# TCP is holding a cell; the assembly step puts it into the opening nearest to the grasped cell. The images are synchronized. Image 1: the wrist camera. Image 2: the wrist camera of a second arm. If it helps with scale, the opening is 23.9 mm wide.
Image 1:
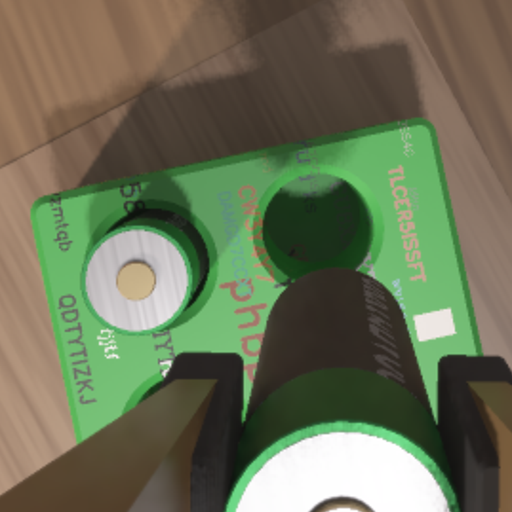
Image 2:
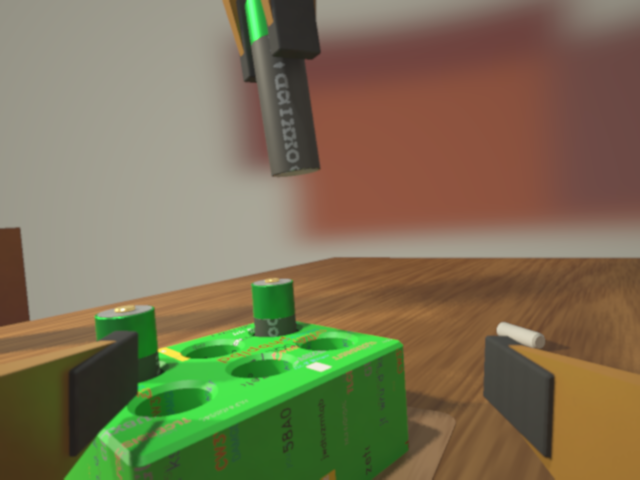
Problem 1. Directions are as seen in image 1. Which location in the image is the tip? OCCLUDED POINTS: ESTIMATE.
[336, 338]
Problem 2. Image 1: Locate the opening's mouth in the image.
[318, 229]
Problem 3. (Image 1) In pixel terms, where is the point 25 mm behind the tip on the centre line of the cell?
[337, 387]
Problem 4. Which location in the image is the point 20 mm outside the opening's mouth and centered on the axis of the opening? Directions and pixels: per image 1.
[321, 238]
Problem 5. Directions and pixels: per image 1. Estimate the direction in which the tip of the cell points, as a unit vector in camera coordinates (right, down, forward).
[-0.03, -0.04, 1.00]
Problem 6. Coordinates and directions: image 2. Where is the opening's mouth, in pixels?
[326, 340]
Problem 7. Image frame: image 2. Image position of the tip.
[296, 173]
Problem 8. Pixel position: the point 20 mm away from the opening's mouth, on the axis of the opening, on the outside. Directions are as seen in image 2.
[323, 296]
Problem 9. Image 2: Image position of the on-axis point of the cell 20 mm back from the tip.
[289, 125]
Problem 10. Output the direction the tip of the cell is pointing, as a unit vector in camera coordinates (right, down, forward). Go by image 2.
[0.15, 0.99, 0.06]
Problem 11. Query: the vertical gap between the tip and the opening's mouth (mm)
73.8 mm
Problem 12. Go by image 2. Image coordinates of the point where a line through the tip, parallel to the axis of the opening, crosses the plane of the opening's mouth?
[308, 345]
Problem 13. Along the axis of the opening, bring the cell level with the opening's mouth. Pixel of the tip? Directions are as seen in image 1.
[319, 276]
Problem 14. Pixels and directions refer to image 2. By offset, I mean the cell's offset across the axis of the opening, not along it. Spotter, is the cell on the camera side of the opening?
Yes
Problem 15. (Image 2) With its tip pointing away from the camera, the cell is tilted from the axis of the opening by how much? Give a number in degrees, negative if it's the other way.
0
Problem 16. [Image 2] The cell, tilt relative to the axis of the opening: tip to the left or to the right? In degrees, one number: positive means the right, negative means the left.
+5
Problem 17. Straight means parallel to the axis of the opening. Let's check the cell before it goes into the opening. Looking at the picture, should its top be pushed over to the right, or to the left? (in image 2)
Right
